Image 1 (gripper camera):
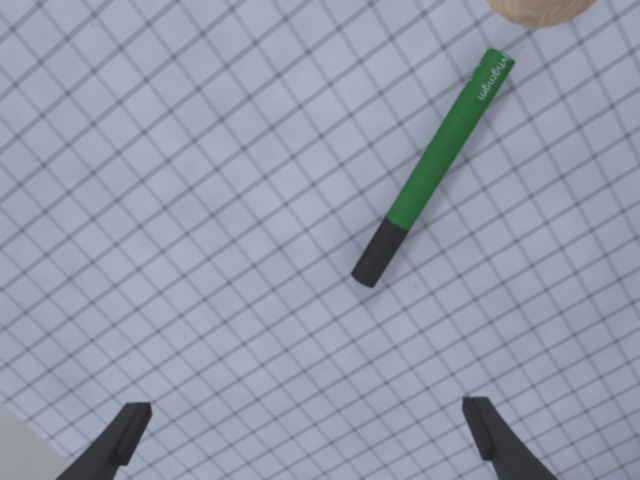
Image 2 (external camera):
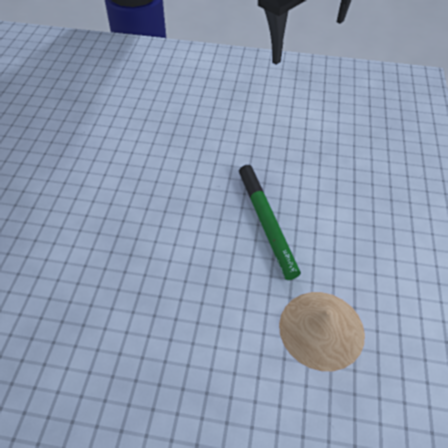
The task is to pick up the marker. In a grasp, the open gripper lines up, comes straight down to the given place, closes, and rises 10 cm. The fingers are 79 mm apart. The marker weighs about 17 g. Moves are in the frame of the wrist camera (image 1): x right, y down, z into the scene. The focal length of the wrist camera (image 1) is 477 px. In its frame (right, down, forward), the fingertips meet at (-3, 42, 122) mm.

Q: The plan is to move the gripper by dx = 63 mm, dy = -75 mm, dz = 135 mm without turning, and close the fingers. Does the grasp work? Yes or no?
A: No

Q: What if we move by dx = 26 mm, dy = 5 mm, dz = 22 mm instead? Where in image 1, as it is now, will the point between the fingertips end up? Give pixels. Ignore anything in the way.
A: (396, 397)

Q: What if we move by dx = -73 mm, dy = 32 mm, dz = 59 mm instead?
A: (118, 436)

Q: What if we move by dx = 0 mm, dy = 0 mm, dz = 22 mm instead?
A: (308, 379)

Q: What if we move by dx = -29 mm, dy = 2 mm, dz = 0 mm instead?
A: (191, 414)

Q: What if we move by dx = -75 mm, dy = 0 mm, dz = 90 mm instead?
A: (143, 334)

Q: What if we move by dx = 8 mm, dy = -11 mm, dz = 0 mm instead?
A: (337, 361)

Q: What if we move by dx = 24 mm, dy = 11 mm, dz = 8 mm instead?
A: (394, 434)
